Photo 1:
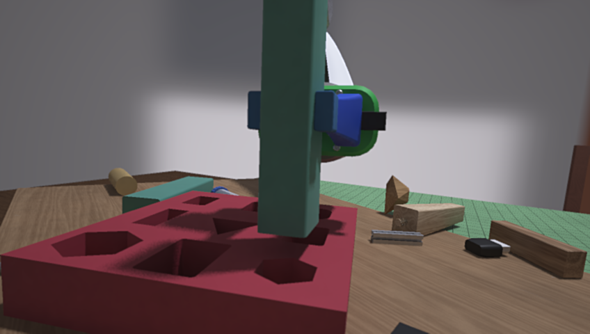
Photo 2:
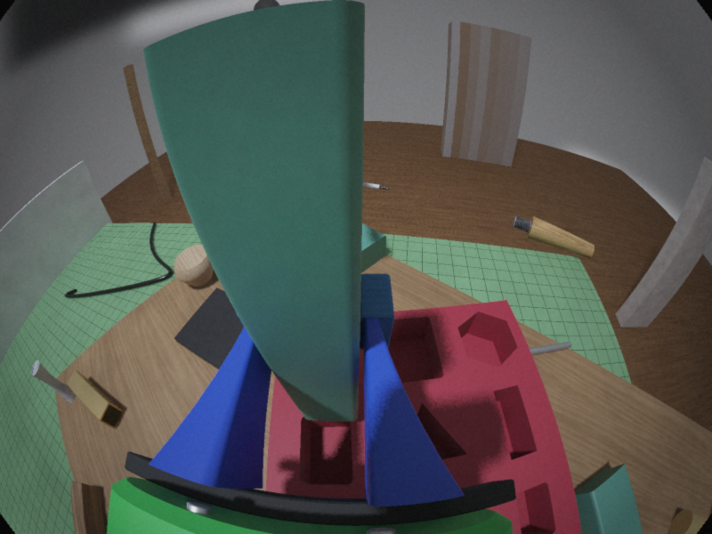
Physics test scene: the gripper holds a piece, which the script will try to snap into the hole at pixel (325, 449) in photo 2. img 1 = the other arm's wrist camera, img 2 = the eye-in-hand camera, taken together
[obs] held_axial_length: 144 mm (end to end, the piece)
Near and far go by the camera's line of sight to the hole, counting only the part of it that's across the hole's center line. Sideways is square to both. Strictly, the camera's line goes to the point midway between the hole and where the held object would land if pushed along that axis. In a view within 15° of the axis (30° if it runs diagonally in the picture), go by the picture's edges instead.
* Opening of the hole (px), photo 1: (307, 234)
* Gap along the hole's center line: 13.9 mm
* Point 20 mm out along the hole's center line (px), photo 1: (309, 205)
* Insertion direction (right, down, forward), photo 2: [0.04, 0.73, 0.68]
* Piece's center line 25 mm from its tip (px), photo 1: (291, 183)

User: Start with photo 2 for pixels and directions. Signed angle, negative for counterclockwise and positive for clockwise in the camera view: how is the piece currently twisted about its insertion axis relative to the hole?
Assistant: 3°

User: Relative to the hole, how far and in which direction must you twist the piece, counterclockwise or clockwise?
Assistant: Twist it 3° counterclockwise.

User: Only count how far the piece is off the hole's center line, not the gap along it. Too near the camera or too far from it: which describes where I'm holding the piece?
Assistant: Too far from it.

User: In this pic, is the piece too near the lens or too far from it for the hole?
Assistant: Too far

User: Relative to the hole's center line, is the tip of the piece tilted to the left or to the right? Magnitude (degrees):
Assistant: Left, 1 degree
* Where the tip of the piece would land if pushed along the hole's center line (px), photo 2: (334, 394)

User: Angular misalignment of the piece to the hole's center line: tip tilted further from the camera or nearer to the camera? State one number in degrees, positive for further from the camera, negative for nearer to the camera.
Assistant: 3
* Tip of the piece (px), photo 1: (290, 226)
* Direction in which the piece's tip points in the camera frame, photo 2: [0.00, 0.71, 0.71]
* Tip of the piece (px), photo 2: (332, 385)
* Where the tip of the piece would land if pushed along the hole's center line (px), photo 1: (288, 249)

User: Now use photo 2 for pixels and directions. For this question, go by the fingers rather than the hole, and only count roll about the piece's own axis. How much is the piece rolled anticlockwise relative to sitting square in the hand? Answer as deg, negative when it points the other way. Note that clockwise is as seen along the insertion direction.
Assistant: 0
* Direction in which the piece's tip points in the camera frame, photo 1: [-0.04, 0.99, 0.09]
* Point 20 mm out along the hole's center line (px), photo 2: (319, 443)
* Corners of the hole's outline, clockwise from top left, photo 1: (293, 224), (330, 228), (323, 246), (280, 240)
